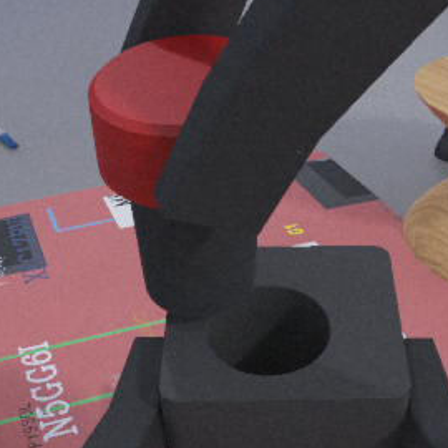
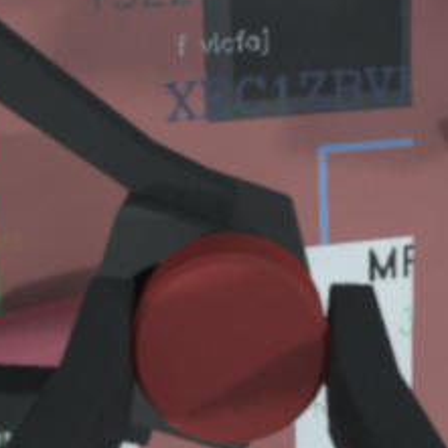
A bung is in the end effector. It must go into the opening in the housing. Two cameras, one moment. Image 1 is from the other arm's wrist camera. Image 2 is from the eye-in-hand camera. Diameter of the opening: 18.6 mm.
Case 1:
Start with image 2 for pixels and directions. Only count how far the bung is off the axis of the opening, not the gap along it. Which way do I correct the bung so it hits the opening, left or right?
left
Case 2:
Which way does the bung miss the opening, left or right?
right
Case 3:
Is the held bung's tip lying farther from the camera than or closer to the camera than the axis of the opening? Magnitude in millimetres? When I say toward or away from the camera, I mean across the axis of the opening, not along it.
Closer, 8.7 mm
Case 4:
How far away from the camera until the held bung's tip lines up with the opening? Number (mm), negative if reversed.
8.7
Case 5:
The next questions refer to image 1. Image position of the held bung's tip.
(200, 277)
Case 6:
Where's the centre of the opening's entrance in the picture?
(268, 328)
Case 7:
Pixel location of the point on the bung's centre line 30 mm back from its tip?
(187, 107)
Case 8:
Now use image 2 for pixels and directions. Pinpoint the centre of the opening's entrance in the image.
(172, 317)
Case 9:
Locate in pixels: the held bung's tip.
(233, 279)
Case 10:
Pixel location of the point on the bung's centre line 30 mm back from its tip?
(230, 341)
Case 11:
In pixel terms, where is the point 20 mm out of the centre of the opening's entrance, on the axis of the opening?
(164, 359)
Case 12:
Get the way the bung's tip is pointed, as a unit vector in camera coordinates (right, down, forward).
[-0.05, -0.27, 0.96]
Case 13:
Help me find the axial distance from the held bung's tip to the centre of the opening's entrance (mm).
4.2 mm
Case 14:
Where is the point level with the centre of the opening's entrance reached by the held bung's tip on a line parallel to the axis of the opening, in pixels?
(233, 272)
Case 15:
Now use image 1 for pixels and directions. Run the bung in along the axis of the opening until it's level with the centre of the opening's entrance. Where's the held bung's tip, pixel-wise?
(202, 297)
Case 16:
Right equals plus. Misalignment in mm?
-9.8 mm
